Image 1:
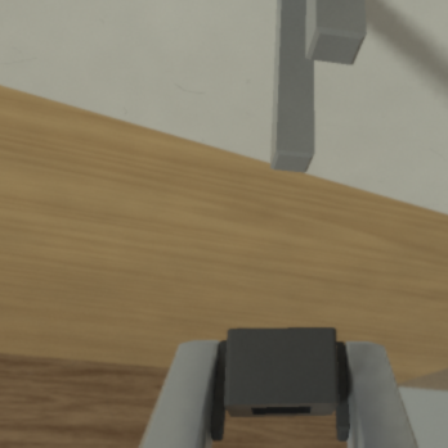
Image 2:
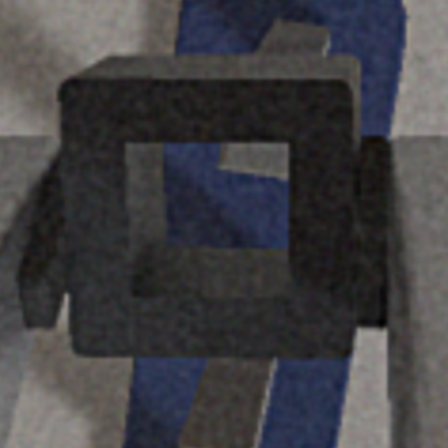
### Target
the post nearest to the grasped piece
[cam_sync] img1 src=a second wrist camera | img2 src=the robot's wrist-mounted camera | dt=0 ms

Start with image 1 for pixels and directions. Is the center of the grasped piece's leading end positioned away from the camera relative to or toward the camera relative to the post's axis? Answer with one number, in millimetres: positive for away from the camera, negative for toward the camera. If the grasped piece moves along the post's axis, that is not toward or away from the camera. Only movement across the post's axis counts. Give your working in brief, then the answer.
Image 1: leading end at (281,339), post at (291,163)
Image 2: leading end at (234,180), post at (261,138)
Let g be the gap along the axis, d the offset away from image 1's camera, and s the offset to the right in image 1
s ≈ -1.2 mm
In image 1 it looks 32.7 mm out along the axis: 0.88 g + 0.48 d = 32.7
In image 2 it looks 3.6 mm out along the axis: 0.23 g - 0.89 d + 0.39 s = 3.6
Solving: g = 34.8 mm, d = 4.4 mm
Answer: 4.4
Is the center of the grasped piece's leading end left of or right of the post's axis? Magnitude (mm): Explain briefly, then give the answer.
Leading end at (281,339), post at (291,163)
Gap along the axis ≈ 34.8 mm
Pushed straight on, it lands at (285,173)
Its miss has a component of 5.8 px left
Scale that way ≈ 4.73 px/mm
Offset = 5.8 / 4.73 = 1.2 mm
Answer: left, 1.2 mm
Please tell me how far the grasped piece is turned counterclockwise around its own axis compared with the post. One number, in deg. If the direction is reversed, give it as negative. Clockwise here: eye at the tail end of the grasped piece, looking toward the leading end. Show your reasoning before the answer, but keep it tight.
Across its leading end, its midline runs from (230,339) to (332,338)
Matched to the post, that would run from (230,338) to (331,340)
So it's rolled about 9° counterclockwise
Answer: 9
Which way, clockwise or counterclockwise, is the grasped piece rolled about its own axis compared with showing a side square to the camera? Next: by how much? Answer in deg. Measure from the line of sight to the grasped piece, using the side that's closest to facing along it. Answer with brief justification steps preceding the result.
Across its leading end, its midline runs from (230,339) to (332,338)
Square to the camera, that would run from (230,339) to (332,338)
So it's rolled about 0°
Answer: 0°
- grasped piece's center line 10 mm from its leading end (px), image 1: (281,396)
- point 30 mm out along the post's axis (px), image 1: (289,306)
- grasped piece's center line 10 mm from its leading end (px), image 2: (213,212)
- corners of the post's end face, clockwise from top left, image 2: (233,102), (298,112), (289,174), (225,164)
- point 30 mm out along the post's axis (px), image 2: (227,220)
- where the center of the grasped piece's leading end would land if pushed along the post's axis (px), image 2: (272,95)
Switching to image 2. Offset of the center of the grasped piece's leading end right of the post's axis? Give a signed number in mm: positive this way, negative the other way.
1.2
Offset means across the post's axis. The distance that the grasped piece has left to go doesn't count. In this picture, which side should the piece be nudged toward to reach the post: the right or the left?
It should be nudged toward the left.
